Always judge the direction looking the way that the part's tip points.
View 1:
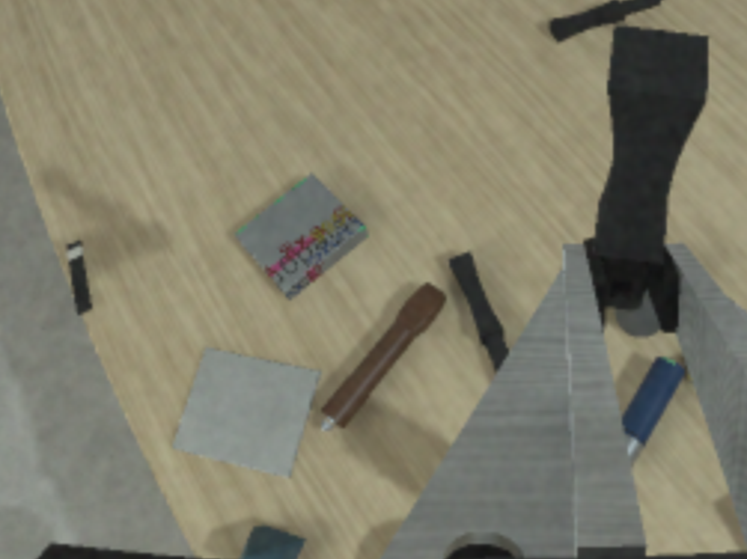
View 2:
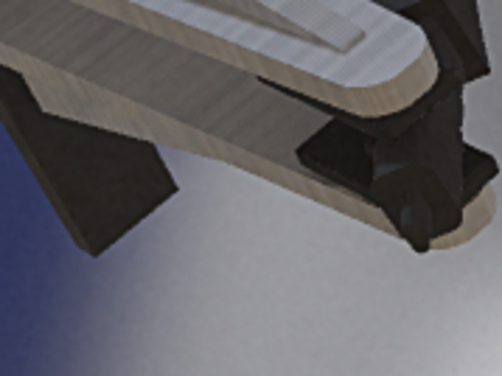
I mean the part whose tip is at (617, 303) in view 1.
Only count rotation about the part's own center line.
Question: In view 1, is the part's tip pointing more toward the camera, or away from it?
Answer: Away

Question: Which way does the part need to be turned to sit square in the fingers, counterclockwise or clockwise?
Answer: Counterclockwise
